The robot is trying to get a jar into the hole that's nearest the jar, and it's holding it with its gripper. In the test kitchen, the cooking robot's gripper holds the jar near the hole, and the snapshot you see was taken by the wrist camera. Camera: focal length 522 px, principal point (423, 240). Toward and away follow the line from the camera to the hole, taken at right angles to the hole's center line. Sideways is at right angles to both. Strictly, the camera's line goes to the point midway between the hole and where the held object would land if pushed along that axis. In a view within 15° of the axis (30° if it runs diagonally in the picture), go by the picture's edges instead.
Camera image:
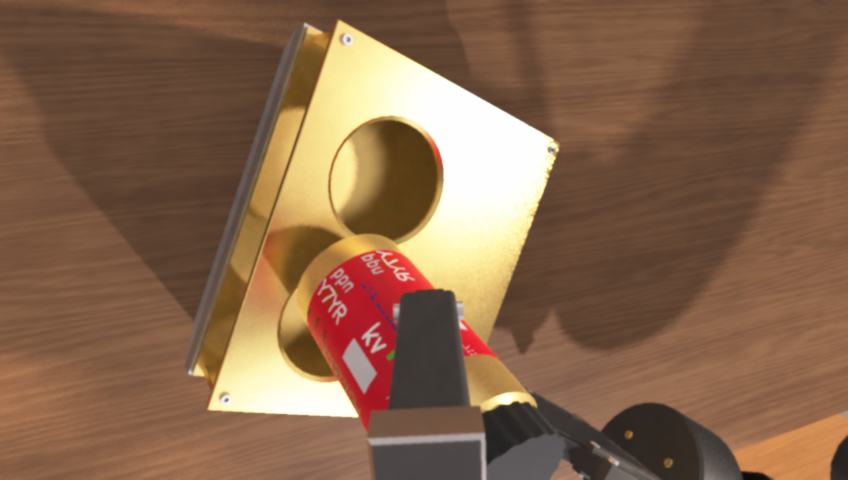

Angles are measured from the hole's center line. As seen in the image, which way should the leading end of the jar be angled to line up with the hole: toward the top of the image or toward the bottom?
bottom
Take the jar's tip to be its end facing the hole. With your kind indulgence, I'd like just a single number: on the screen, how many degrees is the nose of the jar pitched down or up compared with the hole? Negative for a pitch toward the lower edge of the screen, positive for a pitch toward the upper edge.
+12°
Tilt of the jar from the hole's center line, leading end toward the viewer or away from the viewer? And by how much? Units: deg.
Toward, 13°
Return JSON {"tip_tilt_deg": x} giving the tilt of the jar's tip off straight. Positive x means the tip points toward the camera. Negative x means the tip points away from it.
{"tip_tilt_deg": 13}
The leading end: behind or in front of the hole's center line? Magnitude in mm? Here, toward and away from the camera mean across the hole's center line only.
In front, 16 mm
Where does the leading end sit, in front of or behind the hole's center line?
In front
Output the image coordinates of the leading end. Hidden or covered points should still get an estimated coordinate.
(351, 281)
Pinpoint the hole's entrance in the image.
(341, 322)
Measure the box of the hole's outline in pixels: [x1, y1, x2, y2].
[282, 264, 394, 378]
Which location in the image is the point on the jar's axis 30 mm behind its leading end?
(384, 327)
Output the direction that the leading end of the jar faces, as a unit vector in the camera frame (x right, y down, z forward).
[-0.51, -0.53, 0.68]
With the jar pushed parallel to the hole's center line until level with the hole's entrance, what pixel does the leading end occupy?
(341, 274)
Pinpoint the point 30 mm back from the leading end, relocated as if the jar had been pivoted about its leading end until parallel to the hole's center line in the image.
(386, 306)
